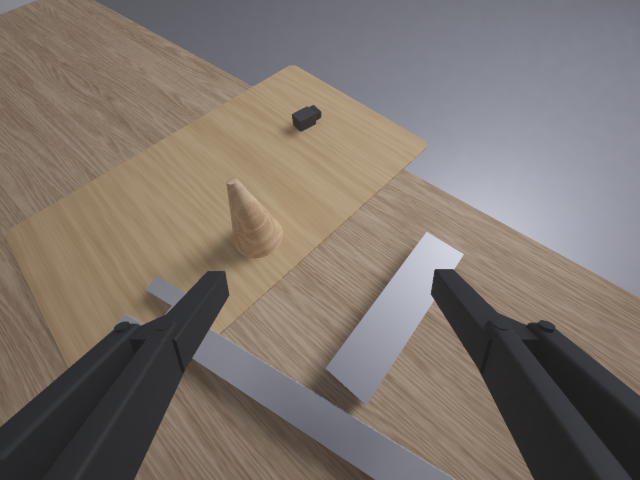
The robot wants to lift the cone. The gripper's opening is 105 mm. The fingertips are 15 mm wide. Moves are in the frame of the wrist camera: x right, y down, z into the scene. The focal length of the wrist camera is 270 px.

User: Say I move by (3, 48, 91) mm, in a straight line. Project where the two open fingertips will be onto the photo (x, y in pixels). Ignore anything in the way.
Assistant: (267, 322) and (391, 322)

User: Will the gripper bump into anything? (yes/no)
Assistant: yes

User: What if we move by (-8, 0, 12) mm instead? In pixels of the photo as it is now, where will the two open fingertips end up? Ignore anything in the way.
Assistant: (221, 280) and (409, 278)

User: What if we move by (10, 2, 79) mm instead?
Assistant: (272, 270) and (403, 269)

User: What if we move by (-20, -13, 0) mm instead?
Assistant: (188, 259) and (392, 257)

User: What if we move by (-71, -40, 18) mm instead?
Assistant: (117, 211) and (296, 208)

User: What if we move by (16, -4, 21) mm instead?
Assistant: (266, 271) and (445, 269)

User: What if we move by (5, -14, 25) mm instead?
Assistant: (249, 254) and (422, 253)

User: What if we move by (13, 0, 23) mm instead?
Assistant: (261, 277) and (438, 276)

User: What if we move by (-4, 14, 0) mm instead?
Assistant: (219, 309) and (424, 309)
